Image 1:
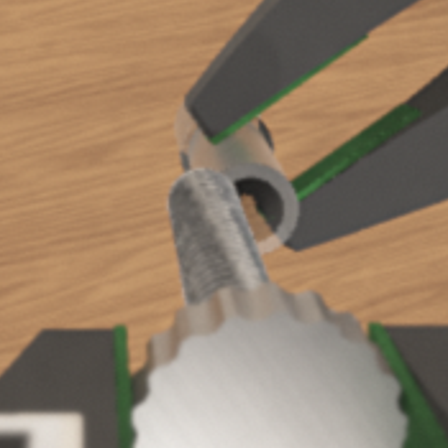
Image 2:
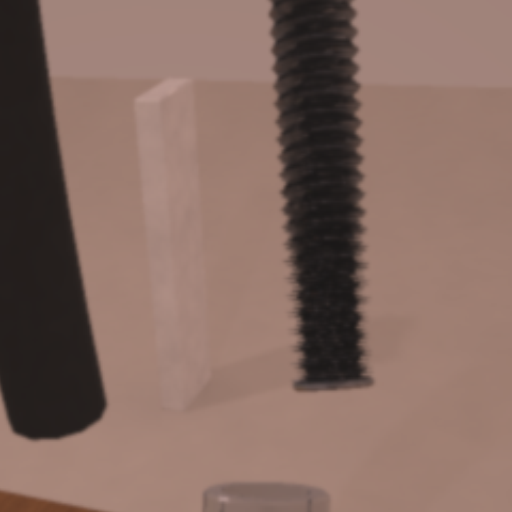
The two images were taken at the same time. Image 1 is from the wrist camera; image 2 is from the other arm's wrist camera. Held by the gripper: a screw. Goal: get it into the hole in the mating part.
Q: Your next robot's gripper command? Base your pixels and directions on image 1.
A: Swing the screw's back end 4.5° toward the top of the picture, pivoting on its leading end. Move the screw 8 mm to the right and 4 mm toward the bottom of the picture. Then guide it straight in.
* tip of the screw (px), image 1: (201,200)
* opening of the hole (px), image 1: (249,210)
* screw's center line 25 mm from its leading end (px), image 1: (220,265)
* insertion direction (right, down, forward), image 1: [0.02, -0.15, 0.99]
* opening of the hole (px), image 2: (266,490)
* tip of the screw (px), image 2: (333,388)
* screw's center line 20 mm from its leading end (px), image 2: (323,214)
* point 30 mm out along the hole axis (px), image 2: (272,223)
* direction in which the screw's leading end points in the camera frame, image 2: [0.07, 0.99, 0.10]
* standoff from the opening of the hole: 12 mm
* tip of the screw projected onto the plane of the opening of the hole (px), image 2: (330,485)
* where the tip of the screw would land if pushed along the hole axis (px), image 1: (197,181)

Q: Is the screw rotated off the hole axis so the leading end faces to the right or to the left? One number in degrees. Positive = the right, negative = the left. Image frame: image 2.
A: +4.8

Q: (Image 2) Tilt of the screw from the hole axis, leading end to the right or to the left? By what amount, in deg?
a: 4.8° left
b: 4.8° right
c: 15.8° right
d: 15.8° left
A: b
